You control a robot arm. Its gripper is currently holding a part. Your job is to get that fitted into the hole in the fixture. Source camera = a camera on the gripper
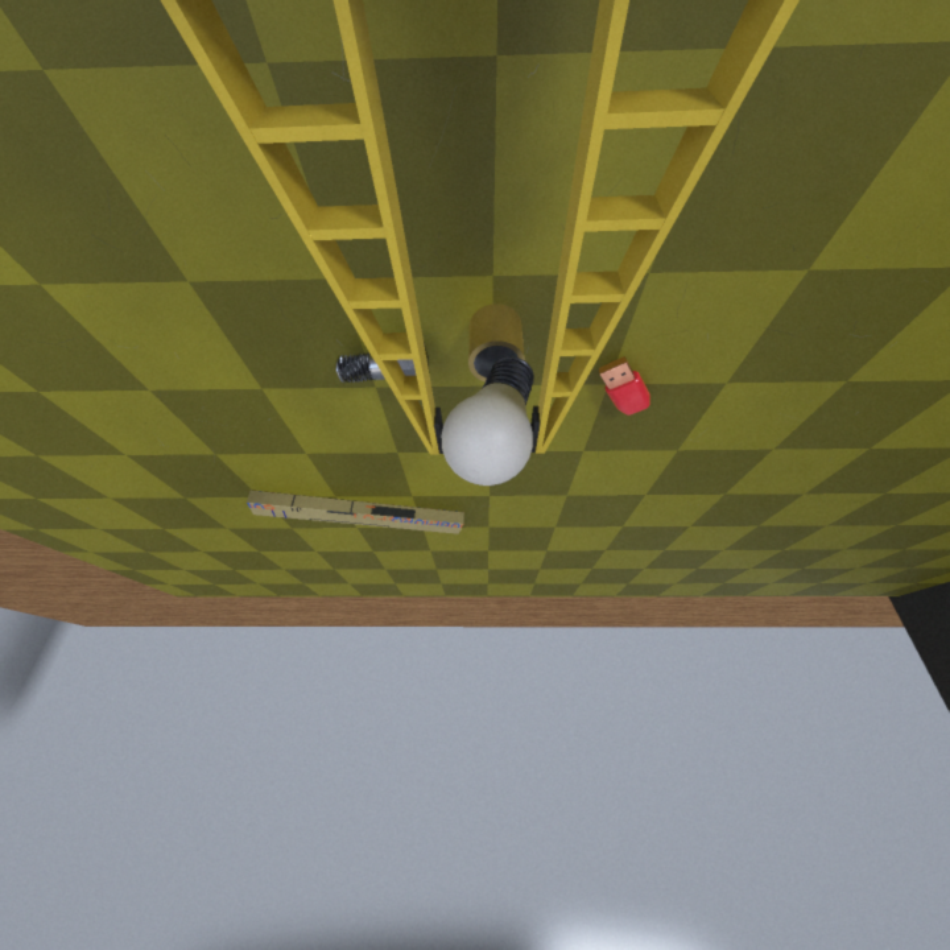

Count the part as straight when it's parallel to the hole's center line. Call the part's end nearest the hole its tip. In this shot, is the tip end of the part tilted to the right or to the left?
It's tilted to the right.

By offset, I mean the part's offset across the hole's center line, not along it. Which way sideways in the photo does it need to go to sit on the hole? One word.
left

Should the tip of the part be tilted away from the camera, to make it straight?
No
